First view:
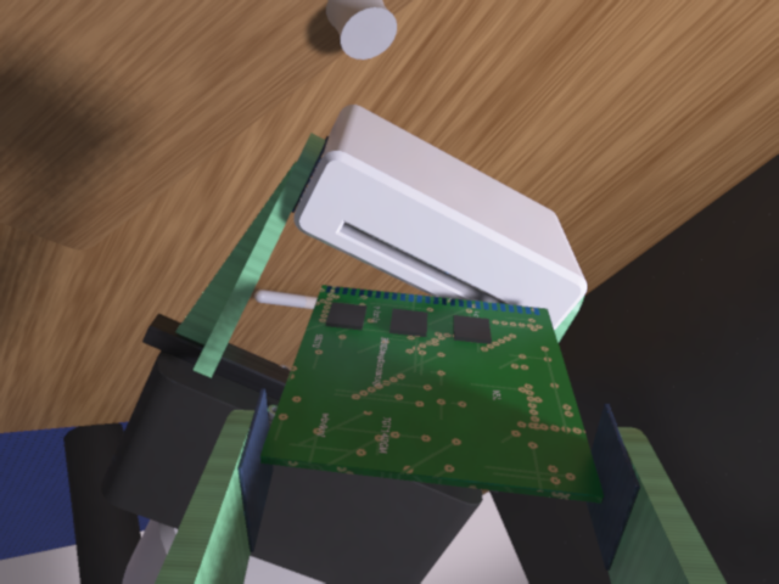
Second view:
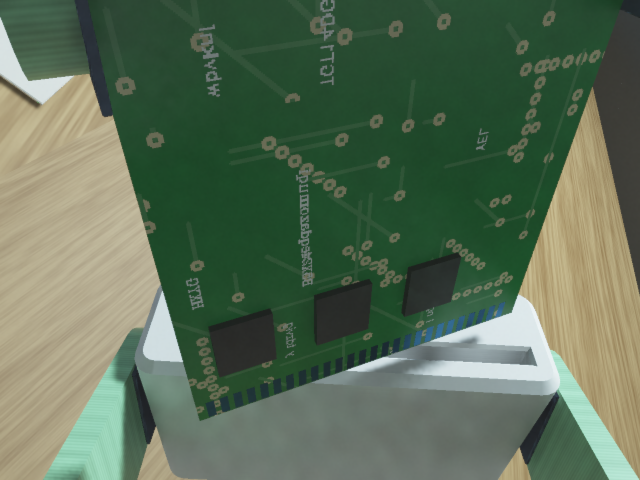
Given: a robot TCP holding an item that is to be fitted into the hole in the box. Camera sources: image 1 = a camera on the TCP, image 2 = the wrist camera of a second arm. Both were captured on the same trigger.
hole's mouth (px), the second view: (366, 347)

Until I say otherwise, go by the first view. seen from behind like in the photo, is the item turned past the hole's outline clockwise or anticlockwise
anticlockwise
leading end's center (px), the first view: (433, 298)

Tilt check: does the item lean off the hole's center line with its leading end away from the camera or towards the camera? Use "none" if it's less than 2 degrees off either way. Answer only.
away

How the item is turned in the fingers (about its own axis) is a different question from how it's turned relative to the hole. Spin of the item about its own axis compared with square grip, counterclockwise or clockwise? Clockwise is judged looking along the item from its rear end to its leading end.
clockwise
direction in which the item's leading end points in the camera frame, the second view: [0.01, 0.76, 0.65]

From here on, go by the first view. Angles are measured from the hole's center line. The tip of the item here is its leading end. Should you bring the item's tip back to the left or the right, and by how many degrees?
The left, 2°
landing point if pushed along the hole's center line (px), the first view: (433, 292)
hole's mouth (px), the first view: (444, 279)
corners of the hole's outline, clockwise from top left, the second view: (204, 331), (528, 349), (533, 363), (201, 345)
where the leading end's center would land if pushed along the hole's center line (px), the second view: (365, 370)
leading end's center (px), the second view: (367, 358)
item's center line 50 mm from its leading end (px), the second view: (398, 43)

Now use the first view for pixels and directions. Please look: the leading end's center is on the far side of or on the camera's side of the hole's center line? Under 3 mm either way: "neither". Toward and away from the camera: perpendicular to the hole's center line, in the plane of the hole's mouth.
far side

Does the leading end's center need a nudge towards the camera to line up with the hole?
yes
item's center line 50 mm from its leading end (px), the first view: (430, 435)
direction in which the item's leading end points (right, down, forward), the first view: [0.09, -0.48, 0.87]
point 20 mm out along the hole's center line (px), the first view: (447, 324)

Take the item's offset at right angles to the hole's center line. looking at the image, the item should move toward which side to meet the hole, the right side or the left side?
the right side

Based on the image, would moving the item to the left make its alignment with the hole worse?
Yes

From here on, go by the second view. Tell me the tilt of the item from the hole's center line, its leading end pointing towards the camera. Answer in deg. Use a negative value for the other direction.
1
